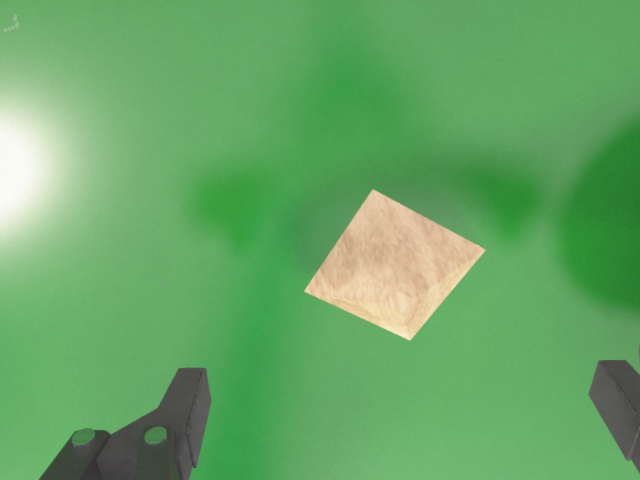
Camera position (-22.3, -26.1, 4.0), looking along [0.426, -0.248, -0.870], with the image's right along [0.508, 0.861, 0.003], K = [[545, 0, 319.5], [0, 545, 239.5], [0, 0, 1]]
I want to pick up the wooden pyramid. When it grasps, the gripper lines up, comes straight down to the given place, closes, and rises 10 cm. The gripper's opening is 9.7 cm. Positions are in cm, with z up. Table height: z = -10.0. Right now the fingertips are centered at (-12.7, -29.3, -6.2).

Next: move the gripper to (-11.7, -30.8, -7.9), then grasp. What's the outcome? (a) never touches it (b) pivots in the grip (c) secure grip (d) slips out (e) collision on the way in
a

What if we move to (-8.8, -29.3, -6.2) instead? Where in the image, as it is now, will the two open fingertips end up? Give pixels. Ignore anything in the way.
(289, 470) and (633, 465)

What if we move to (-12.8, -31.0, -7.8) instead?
(168, 363) and (509, 357)

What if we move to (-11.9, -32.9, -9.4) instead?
(151, 370) and (448, 364)
